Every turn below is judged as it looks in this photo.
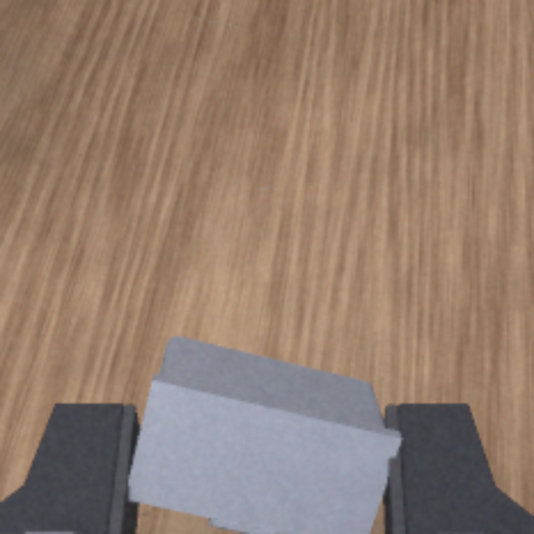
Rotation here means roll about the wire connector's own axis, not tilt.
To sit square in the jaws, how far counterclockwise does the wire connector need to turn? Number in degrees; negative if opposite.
15
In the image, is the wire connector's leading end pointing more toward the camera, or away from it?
Away
